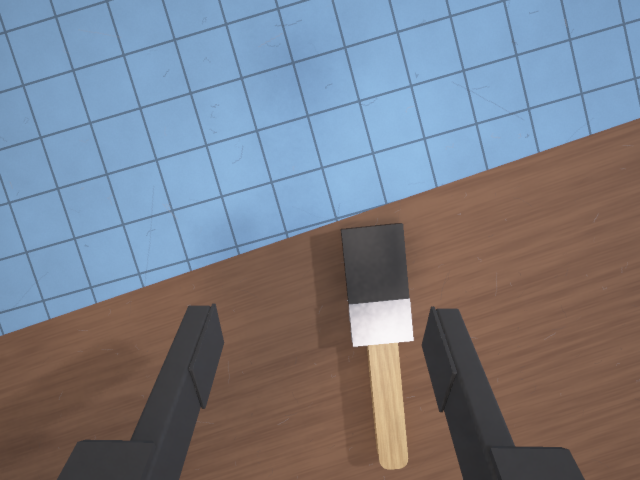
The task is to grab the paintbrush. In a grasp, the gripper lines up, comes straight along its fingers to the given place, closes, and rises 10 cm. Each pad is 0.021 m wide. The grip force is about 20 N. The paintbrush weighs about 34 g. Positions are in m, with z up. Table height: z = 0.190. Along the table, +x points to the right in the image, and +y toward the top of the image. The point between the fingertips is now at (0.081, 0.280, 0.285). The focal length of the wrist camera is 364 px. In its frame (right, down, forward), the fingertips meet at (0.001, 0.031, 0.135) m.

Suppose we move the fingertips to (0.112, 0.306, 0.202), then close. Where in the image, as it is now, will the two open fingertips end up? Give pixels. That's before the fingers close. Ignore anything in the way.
(310, 237) and (439, 238)

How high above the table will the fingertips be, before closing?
0.012 m

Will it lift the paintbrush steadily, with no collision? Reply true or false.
true
